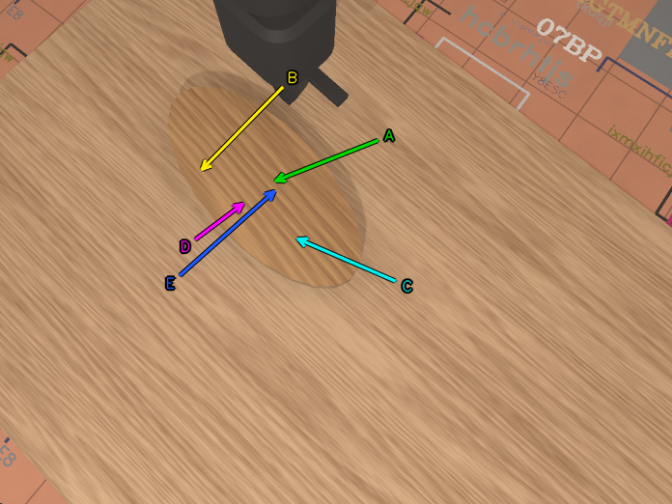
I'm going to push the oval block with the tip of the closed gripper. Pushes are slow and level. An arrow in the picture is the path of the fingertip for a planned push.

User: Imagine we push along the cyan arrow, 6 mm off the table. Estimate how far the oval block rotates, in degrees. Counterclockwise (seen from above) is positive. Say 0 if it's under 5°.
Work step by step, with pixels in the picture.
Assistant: The push goes from [394, 280] to [298, 239].
In the picture, it goes mostly left.
The center of mass is at [262, 184].
The push's line passes below the center of mass.
Pushing left, below the center of mass, turns it clockwise.
Answer: -11
